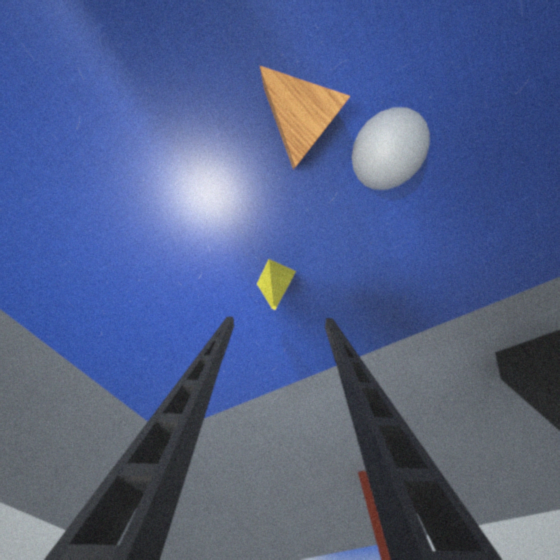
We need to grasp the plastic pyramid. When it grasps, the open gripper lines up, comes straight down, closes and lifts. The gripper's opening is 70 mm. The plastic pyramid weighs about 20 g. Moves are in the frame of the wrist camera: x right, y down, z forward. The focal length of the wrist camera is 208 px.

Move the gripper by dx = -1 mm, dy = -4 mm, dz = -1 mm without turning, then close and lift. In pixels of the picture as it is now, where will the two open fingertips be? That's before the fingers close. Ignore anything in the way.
(233, 316) and (324, 318)

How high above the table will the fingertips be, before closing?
71 mm

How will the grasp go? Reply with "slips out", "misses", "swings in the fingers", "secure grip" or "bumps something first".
misses
